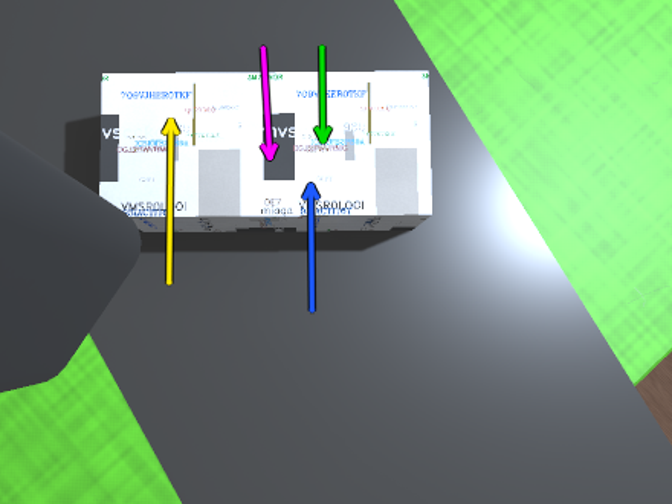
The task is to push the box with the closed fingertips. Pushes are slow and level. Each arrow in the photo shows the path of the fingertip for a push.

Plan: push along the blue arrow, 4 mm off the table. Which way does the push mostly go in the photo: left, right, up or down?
up

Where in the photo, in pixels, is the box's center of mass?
[267, 157]

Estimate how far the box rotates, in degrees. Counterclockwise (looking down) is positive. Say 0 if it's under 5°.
19
